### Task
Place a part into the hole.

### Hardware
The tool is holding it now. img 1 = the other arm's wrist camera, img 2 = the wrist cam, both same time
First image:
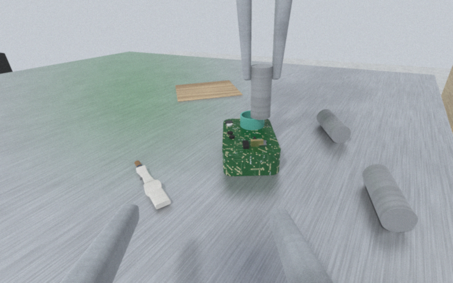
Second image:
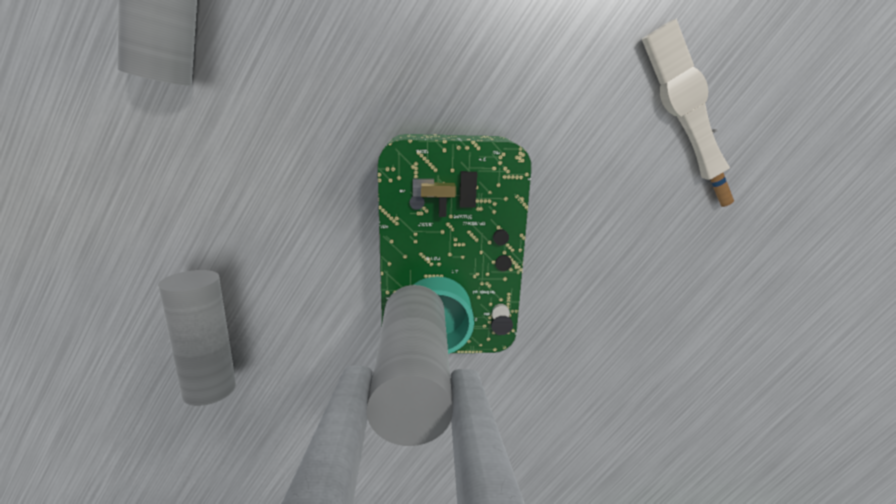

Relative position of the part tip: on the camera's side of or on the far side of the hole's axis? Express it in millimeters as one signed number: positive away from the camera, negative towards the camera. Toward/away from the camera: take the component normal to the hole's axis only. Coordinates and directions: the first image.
-3
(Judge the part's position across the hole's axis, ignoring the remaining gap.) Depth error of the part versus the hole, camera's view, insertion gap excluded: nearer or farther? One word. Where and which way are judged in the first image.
nearer
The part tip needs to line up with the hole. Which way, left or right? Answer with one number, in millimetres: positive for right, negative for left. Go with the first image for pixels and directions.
-7
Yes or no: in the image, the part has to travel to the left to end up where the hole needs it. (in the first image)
Yes
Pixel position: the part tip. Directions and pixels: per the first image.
(260, 115)
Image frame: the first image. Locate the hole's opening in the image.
(252, 114)
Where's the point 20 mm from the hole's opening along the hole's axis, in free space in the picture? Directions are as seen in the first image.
(252, 93)
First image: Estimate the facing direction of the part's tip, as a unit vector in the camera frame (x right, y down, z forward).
[0.04, 0.88, 0.47]
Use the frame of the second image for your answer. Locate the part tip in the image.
(414, 312)
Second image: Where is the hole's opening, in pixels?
(437, 323)
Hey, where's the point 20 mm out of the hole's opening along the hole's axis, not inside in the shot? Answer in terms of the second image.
(439, 361)
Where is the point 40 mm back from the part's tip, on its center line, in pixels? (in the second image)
(410, 399)
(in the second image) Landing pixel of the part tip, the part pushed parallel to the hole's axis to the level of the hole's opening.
(414, 312)
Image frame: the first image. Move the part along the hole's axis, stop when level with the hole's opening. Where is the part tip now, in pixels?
(260, 116)
